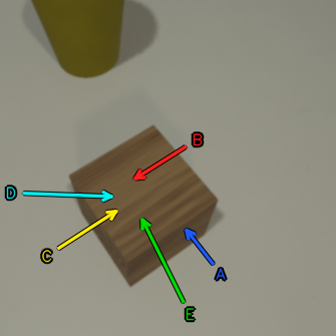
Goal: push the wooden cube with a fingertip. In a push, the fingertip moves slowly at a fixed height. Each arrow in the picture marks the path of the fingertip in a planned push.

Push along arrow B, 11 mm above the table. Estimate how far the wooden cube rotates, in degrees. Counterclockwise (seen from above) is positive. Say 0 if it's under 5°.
20
